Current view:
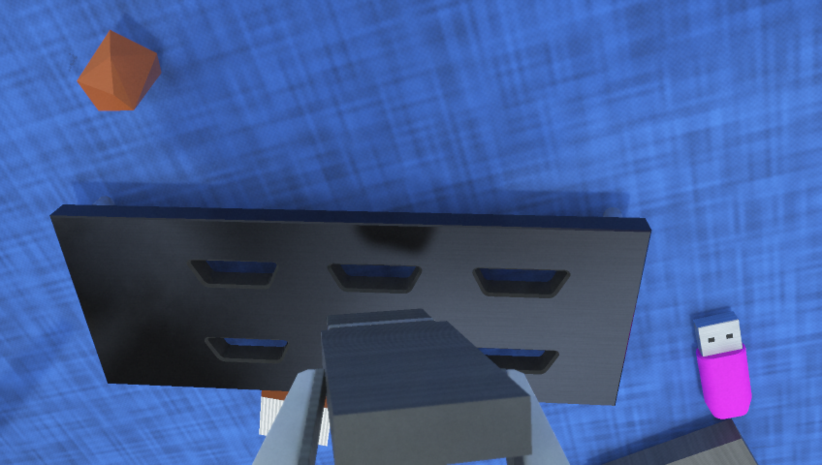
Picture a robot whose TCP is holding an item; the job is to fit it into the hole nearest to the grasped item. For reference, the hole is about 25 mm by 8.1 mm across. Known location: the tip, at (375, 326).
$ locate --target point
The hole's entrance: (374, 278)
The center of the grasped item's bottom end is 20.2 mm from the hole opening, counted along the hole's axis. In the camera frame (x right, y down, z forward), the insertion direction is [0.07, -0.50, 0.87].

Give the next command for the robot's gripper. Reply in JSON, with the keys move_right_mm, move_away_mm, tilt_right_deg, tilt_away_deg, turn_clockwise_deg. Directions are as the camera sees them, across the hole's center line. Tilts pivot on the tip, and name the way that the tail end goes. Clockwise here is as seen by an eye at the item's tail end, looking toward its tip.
{"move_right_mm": -2.8, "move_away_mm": -0.2, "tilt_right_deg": -9, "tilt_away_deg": 28, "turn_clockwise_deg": 0}
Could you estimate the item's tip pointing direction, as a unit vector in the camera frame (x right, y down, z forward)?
[-0.18, -0.07, 0.98]
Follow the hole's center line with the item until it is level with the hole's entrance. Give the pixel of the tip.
(384, 281)
